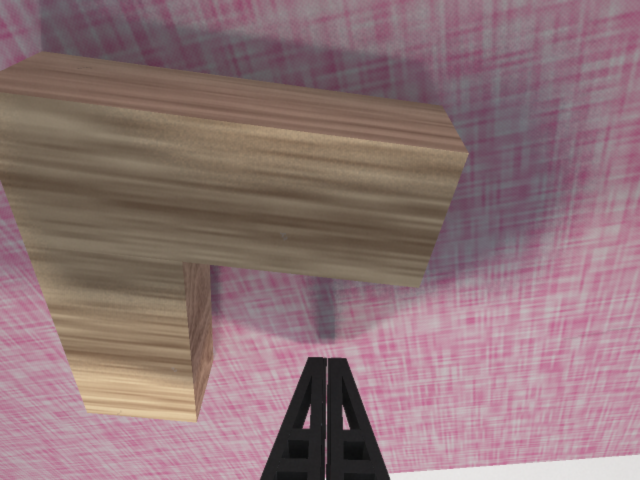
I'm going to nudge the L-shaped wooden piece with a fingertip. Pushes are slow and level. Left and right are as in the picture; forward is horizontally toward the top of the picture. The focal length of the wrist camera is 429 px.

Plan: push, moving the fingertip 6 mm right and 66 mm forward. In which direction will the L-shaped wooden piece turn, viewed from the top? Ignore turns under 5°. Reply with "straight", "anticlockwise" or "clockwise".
anticlockwise
